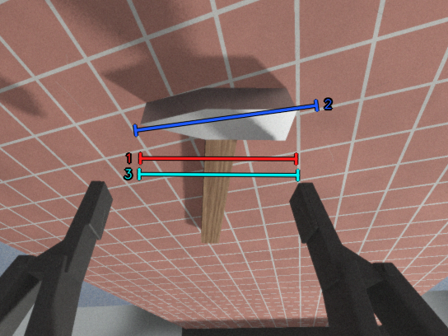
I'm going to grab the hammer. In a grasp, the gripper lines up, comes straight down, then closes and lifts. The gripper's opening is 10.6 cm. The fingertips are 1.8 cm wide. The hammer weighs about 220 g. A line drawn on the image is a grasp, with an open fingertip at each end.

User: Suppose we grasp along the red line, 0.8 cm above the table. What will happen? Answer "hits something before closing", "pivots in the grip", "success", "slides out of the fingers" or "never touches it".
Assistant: success
